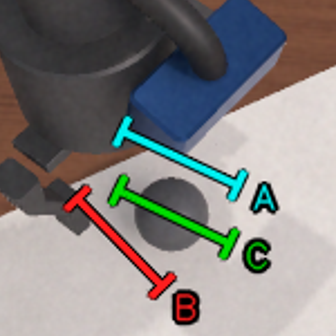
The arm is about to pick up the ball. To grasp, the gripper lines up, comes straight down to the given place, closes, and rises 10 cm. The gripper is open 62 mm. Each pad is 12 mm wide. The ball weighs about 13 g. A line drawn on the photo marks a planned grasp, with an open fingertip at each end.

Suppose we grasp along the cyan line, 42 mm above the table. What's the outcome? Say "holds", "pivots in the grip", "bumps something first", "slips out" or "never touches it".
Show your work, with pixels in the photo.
Open fingertips: [122, 131] and [237, 185]
Way in: clear.
Between the pads: nothing. They close 11 mm short of it.
Answer: never touches it
